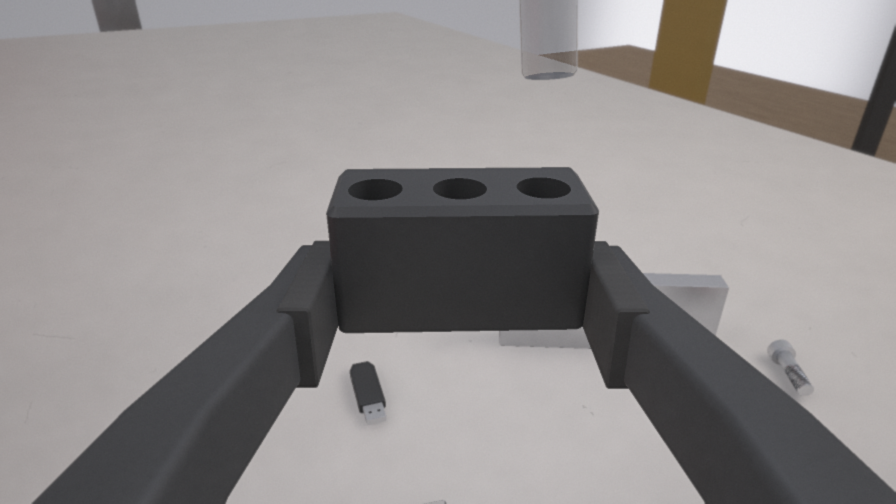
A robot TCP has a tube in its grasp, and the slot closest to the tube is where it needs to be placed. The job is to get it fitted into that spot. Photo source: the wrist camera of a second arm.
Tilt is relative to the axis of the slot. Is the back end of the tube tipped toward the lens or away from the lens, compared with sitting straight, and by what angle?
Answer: Away from the lens, 4°
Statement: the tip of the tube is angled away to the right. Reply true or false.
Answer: true
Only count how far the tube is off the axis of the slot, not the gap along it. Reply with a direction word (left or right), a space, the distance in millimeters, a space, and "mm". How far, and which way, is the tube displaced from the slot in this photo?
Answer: left 0.9 mm
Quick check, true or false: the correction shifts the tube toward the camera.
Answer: True
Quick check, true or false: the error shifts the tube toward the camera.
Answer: False
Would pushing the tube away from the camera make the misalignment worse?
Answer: Yes
